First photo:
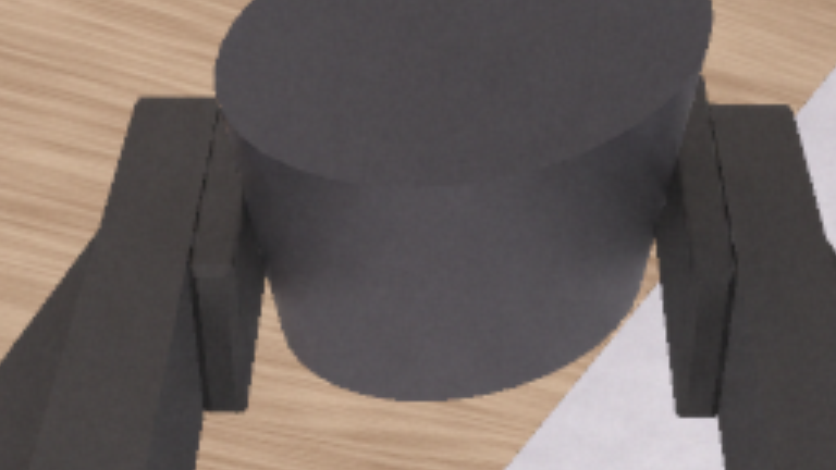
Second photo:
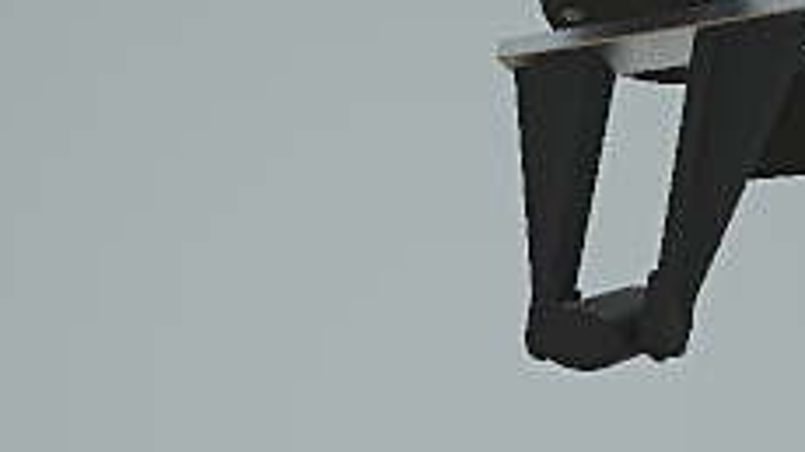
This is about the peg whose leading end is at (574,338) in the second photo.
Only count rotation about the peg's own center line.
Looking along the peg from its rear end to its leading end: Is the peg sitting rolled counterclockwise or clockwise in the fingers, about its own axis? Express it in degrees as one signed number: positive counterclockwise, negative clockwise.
13
